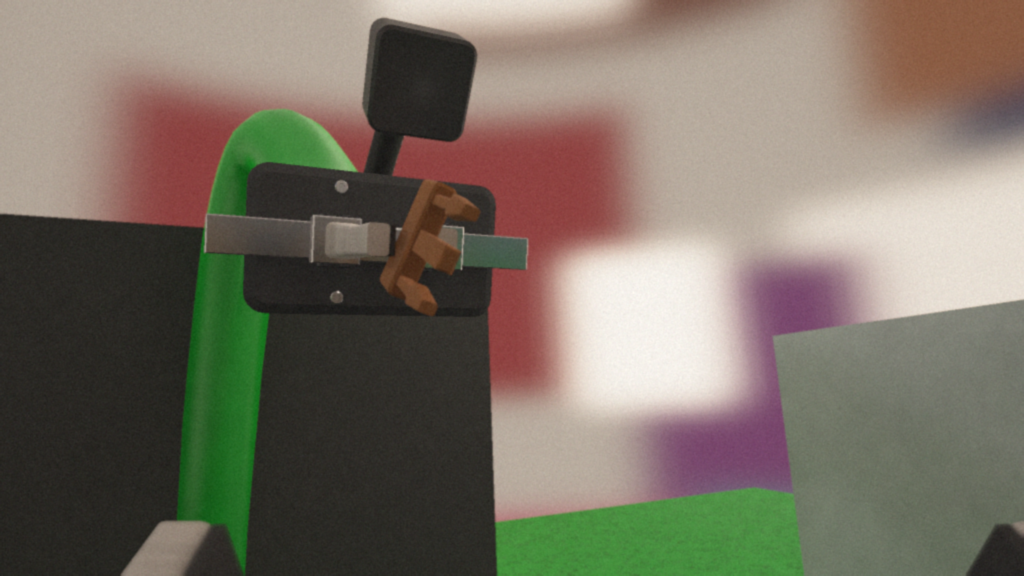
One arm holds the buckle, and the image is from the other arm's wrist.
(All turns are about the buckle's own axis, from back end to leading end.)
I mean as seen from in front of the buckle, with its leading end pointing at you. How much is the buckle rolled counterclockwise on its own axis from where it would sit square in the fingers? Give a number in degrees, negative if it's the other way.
-19
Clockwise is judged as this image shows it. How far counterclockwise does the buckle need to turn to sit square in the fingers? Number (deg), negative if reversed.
19
